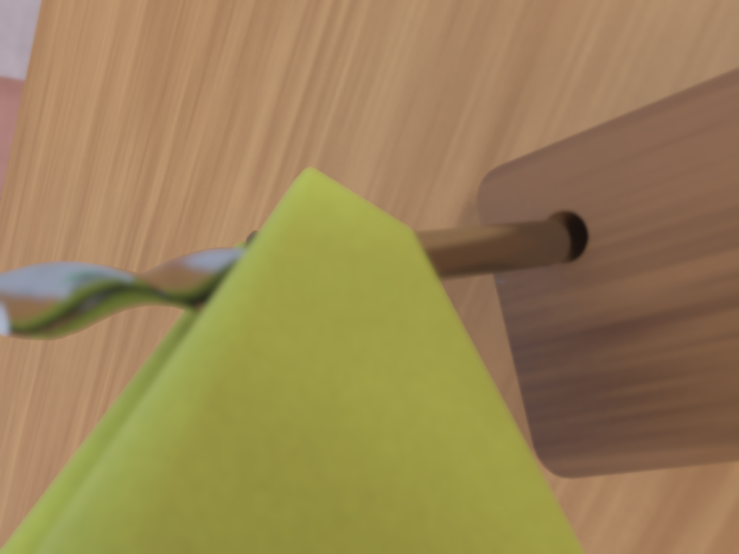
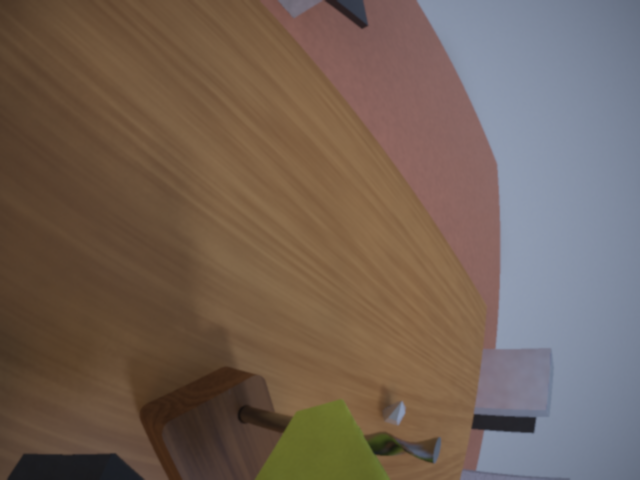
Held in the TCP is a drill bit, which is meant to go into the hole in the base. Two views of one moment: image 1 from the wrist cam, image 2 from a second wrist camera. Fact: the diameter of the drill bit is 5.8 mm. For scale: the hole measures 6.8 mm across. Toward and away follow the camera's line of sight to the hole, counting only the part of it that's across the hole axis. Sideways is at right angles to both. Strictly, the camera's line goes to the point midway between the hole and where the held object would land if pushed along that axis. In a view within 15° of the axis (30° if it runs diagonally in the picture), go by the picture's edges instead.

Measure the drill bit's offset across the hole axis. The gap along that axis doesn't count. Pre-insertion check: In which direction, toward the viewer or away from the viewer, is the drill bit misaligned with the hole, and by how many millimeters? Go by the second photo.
Toward the viewer, 0.9 mm

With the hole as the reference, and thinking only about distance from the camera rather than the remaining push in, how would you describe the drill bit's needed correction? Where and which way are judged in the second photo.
Further from the camera

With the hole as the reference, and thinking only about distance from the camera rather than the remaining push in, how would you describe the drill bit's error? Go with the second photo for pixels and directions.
Closer to the camera than the target

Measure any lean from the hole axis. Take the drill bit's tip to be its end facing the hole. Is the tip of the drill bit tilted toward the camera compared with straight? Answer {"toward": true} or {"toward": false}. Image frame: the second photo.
{"toward": false}

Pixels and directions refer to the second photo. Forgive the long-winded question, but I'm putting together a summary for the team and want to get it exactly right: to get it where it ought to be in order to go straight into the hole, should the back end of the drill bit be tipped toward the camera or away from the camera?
Away

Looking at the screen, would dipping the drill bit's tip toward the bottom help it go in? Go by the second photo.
No

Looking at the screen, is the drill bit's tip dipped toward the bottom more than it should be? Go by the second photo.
Yes
